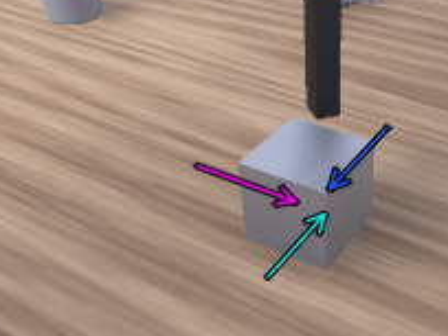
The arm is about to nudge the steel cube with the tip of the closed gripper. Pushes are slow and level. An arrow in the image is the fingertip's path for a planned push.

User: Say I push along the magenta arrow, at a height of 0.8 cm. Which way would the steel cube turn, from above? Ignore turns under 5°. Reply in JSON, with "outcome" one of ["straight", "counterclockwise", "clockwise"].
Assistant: {"outcome": "straight"}
